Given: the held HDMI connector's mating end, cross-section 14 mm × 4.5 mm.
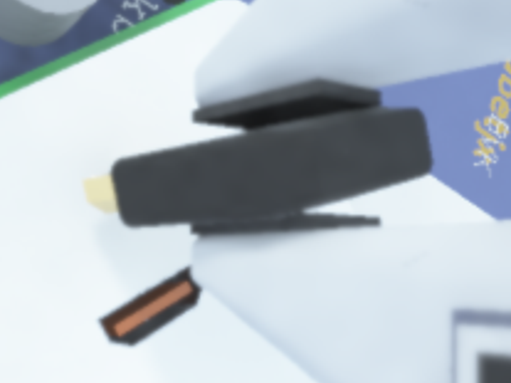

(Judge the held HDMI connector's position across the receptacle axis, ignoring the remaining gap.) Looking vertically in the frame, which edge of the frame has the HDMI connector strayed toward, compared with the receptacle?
The top edge

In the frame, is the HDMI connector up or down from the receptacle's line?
It's up from the line in the frame.

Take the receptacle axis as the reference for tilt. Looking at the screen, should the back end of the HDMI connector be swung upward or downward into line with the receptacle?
upward

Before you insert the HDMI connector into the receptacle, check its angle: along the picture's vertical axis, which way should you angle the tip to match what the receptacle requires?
Down

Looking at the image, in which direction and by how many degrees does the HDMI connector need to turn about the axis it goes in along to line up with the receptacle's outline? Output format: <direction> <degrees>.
counterclockwise 14

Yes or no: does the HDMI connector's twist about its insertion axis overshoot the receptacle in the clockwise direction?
Yes

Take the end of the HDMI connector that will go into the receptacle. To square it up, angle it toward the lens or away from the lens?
Away from the lens

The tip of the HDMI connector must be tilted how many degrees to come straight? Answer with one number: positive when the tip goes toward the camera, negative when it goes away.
-10°
